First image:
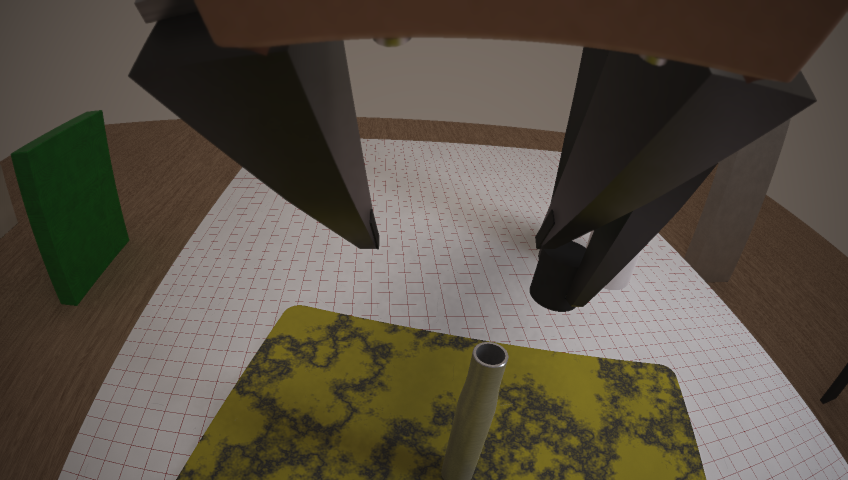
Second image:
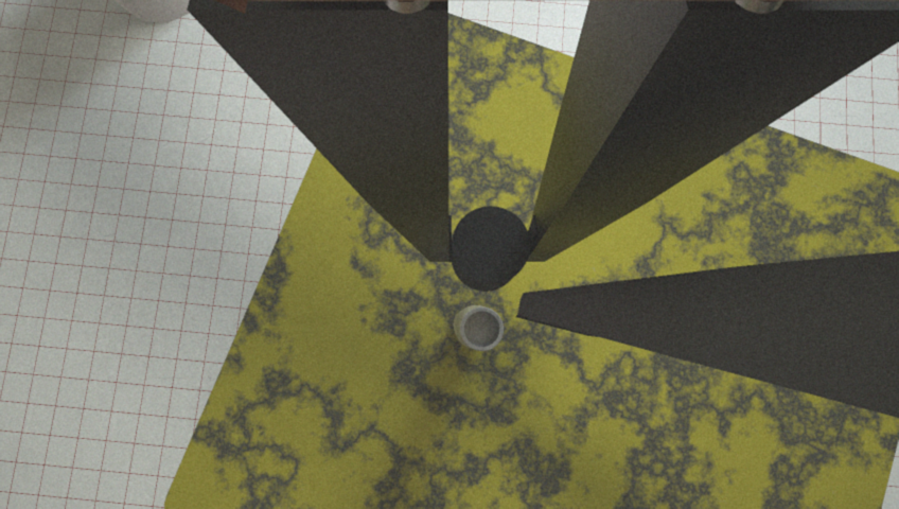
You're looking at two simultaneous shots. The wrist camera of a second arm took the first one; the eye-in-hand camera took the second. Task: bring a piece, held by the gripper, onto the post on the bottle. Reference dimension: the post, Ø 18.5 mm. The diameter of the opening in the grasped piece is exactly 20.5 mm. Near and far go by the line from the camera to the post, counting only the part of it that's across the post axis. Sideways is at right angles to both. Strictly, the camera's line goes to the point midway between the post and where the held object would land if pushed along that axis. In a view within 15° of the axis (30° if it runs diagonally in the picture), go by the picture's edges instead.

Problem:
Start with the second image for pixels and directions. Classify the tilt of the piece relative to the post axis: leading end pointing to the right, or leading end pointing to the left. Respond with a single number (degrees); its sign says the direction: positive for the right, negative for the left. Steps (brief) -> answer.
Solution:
Leading end at [484, 257]
20 mm back along its center line: [489, 247]
If it were straight, that would be at [489, 249]
The difference has a component of 0.3 px to the right
At about 3.1 px/mm, that's 0.3 / 3.1 = 0.1 mm
Its tail end leans asin(0.1 / 20) = 0° that way
Answer: 0
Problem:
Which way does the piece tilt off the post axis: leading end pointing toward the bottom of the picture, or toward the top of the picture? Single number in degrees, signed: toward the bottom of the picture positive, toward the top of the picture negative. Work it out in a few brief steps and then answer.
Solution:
Leading end at [484, 257]
20 mm back along its center line: [489, 247]
If it were straight, that would be at [489, 249]
The difference has a component of 2.8 px toward the top of the picture
At about 3.07 px/mm, that's 2.8 / 3.07 = 0.9 mm
Its tail end leans asin(0.9 / 20) = 3° that way, so its leading end points toward the bottom of the picture
Answer: 3
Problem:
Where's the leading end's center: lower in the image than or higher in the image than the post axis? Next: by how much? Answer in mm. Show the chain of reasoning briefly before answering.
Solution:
Leading end at [484, 257], post at [482, 328]
Gap along the axis ≈ 34.5 mm
Pushed straight on, it lands at [479, 267]
Its miss has a component of 61.5 px toward the top of the picture
Scale that way ≈ 2.34 px/mm
Offset = 61.5 / 2.34 = 26.3 mm
Answer: 26.3 mm higher
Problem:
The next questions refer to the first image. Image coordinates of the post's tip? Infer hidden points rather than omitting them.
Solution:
[490, 354]
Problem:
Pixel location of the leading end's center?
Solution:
[553, 296]
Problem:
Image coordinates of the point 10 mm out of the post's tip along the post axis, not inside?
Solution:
[494, 339]
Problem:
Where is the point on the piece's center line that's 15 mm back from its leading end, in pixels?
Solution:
[562, 270]
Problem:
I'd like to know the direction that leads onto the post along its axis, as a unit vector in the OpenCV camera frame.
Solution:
[-0.09, 0.86, 0.51]
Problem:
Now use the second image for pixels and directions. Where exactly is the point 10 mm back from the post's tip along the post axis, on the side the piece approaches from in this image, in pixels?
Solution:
[483, 329]
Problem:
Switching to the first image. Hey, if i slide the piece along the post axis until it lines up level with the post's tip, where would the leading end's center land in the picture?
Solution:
[536, 347]
